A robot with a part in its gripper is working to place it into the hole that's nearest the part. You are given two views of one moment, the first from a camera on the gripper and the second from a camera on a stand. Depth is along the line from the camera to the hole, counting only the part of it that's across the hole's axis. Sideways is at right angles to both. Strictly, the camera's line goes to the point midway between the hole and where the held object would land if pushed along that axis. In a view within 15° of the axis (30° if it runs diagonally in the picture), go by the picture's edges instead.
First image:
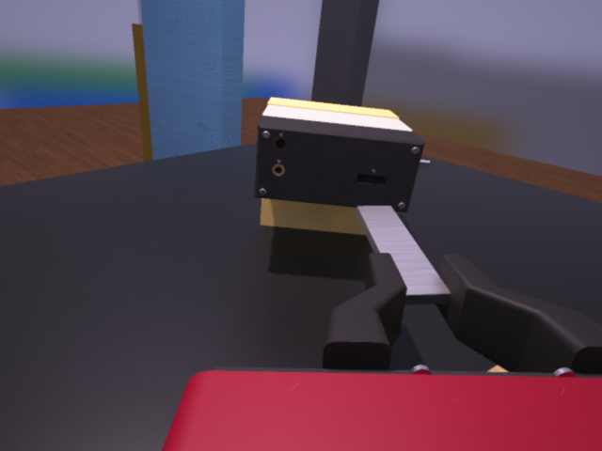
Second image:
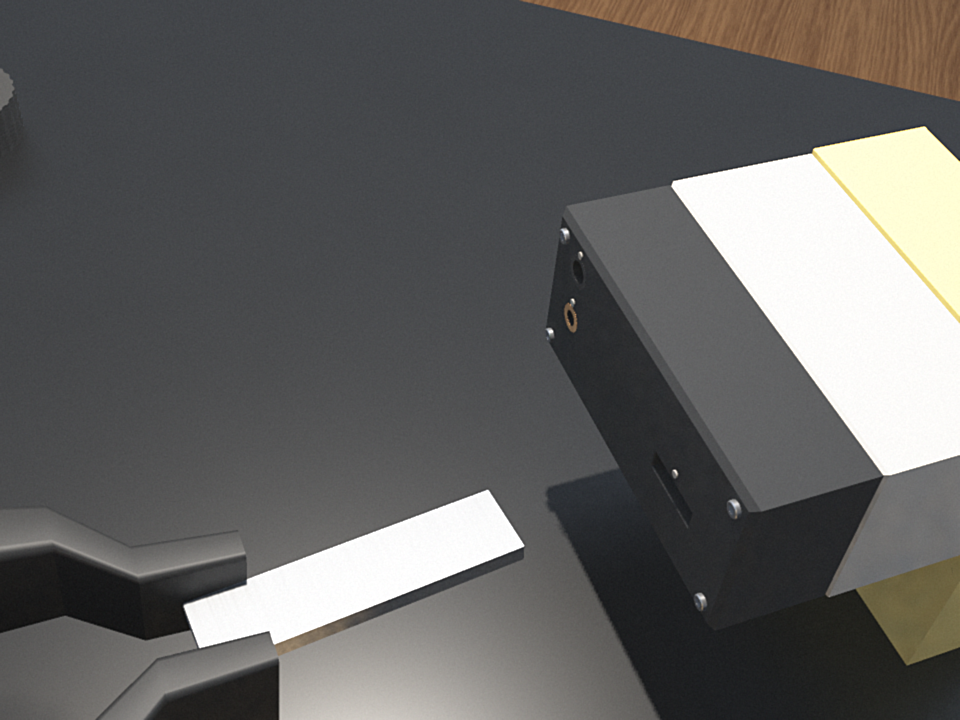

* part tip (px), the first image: (373, 209)
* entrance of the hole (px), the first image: (372, 179)
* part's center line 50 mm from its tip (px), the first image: (402, 260)
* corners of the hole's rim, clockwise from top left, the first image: (358, 174), (387, 177), (386, 185), (356, 182)
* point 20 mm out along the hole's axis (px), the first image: (377, 190)
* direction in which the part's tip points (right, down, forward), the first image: [-0.08, -0.48, 0.88]
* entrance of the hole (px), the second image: (671, 488)
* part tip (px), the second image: (506, 523)
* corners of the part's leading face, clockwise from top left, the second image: (488, 489), (524, 545), (524, 558), (488, 503)
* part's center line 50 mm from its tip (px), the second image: (307, 600)
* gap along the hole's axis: 41 mm
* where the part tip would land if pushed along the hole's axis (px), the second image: (658, 481)
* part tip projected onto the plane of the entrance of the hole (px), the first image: (362, 184)
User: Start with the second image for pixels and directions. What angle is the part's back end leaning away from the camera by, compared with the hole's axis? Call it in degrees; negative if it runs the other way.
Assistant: -1
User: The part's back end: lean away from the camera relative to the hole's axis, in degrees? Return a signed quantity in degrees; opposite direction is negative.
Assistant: -1
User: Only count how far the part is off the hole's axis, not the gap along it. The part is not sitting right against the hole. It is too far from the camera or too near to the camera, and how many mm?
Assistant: Too far from the camera, by 6 mm.
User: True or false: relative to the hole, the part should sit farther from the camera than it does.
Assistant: False
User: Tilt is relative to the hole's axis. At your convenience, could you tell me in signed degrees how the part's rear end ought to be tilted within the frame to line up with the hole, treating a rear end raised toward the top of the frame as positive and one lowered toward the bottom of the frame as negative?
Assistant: +5°
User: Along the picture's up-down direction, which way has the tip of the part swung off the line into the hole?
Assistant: Upward
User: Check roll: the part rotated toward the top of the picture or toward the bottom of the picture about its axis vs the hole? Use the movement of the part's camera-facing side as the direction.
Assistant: up
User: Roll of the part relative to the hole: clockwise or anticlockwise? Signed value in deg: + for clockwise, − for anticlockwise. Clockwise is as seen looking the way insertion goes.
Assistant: -5
